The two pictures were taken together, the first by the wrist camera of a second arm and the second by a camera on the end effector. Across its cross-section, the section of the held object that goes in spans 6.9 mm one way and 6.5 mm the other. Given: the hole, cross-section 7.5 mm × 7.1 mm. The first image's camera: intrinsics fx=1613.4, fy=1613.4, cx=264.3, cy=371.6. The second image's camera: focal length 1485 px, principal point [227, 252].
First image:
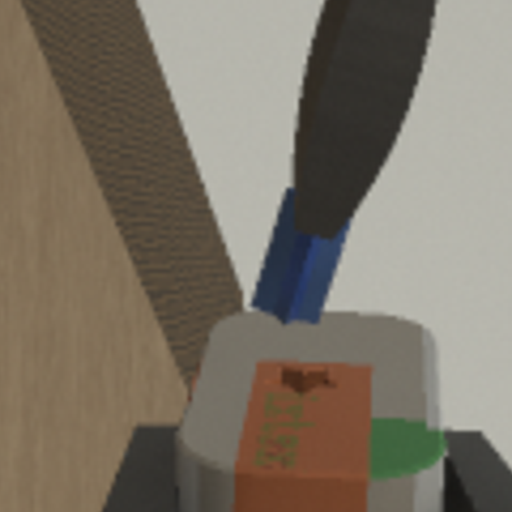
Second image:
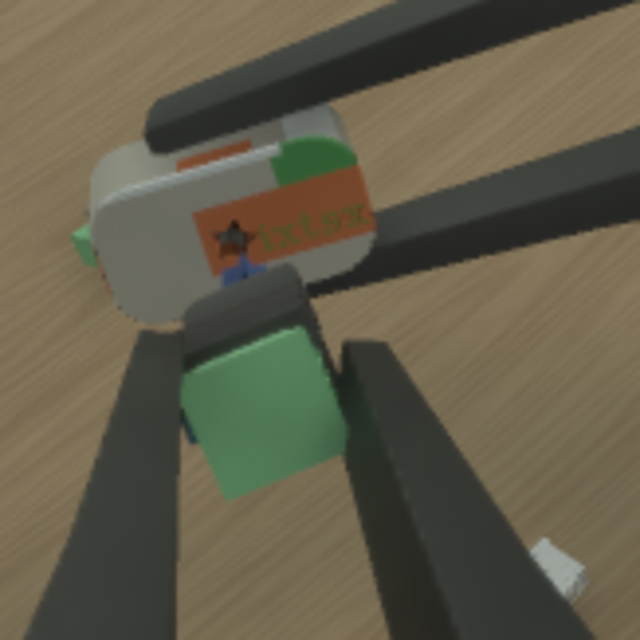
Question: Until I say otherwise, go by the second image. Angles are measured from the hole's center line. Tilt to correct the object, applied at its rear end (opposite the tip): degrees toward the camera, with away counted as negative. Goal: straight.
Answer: -15°
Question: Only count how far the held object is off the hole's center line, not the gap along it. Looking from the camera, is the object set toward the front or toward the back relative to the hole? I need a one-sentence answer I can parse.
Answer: It is set toward the back.
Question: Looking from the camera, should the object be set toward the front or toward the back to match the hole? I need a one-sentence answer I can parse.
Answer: It should be set toward the front.
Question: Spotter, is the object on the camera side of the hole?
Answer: No
